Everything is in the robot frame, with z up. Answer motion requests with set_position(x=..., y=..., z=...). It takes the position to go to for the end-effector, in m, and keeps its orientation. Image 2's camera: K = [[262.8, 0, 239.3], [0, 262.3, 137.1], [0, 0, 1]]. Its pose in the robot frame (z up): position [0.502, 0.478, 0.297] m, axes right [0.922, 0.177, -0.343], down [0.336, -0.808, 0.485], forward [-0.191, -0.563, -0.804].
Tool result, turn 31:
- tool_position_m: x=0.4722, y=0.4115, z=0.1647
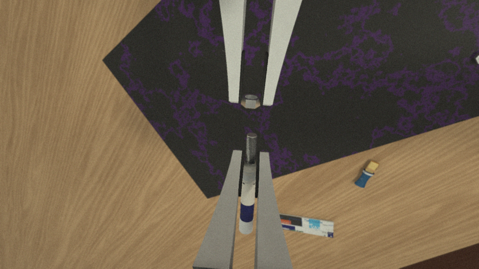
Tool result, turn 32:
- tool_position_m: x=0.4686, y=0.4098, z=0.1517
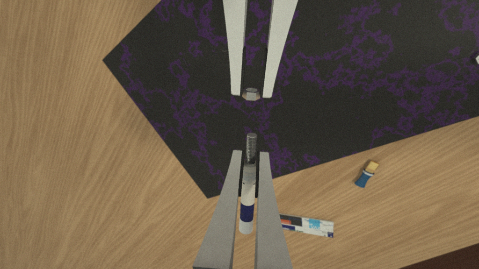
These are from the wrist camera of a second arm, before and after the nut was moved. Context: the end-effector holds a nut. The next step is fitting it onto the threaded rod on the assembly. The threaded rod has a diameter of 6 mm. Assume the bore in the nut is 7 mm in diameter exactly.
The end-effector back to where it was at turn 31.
set_position(x=0.4722, y=0.4115, z=0.1647)
